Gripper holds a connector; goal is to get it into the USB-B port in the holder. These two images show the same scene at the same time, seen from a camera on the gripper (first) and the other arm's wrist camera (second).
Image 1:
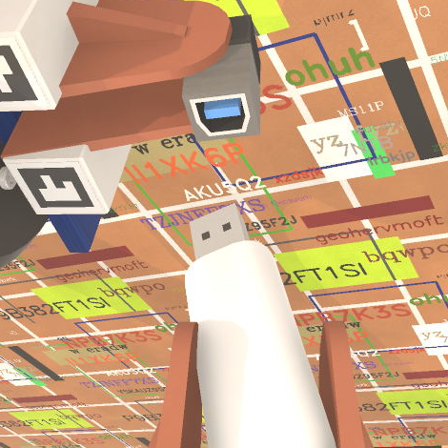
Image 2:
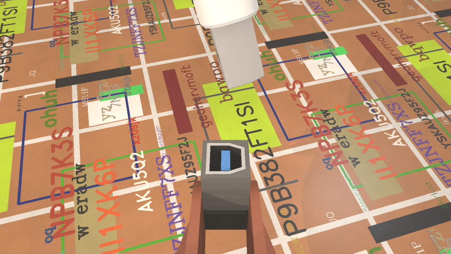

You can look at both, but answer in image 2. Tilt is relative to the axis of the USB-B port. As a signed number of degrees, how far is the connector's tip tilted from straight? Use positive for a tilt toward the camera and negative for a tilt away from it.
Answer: +12.8°
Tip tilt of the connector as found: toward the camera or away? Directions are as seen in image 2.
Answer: As found, the tip is tilted 12.8° toward the camera.
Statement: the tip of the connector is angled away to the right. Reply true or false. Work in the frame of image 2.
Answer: true
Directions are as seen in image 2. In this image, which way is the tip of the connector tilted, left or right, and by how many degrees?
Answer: Right, 15.0 degrees
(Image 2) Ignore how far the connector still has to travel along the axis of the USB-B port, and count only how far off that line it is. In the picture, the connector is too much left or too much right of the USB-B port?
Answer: Too much right
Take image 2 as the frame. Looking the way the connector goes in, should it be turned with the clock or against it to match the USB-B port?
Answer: With it
